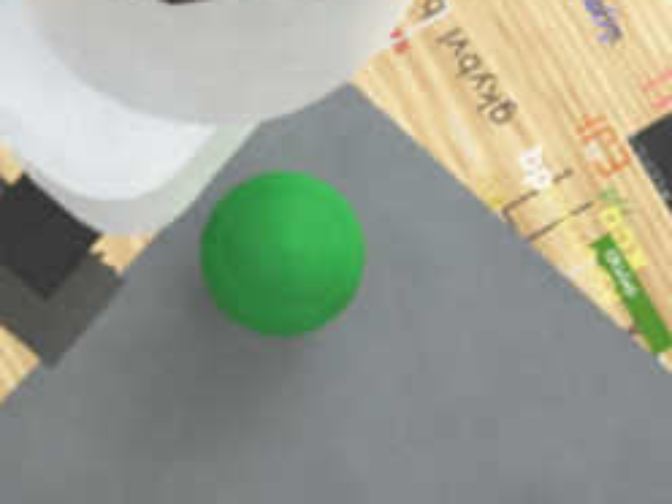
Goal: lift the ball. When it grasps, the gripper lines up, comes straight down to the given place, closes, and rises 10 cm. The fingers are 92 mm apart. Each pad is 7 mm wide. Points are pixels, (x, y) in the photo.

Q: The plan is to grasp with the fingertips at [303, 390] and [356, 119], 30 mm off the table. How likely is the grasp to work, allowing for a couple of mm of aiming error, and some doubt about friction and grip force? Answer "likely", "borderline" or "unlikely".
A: borderline
